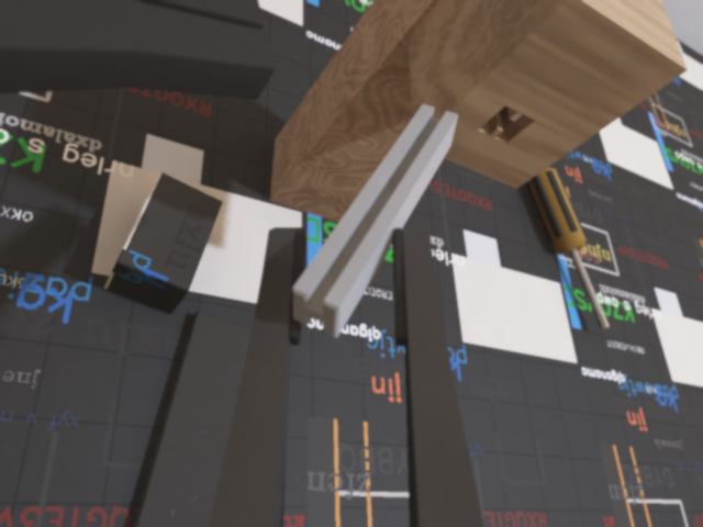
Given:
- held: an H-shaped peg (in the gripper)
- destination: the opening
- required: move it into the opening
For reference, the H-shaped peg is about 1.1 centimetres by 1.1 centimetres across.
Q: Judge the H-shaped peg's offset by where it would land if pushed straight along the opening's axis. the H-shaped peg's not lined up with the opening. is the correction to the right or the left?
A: to the right

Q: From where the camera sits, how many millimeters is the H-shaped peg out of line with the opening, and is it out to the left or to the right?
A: 20.1 mm, to the left

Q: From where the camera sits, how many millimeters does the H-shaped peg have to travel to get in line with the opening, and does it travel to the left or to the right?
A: 20.1 mm, to the right

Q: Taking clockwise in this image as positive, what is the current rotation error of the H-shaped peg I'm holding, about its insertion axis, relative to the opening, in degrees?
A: -30°

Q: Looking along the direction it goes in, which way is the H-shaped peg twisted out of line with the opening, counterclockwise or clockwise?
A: It's twisted 30° counterclockwise out of line.

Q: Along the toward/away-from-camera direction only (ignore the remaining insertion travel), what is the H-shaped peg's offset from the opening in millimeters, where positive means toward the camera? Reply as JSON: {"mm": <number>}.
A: {"mm": 12.9}

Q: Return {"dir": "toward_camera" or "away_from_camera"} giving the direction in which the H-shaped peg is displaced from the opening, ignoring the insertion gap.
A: {"dir": "toward_camera"}

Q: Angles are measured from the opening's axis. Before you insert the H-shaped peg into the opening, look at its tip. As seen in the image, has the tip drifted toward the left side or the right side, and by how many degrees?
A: The right side, 20 degrees

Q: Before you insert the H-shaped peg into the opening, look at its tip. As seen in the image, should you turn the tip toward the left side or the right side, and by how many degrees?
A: The left side, 20 degrees

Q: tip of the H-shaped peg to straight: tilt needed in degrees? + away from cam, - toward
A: -21°
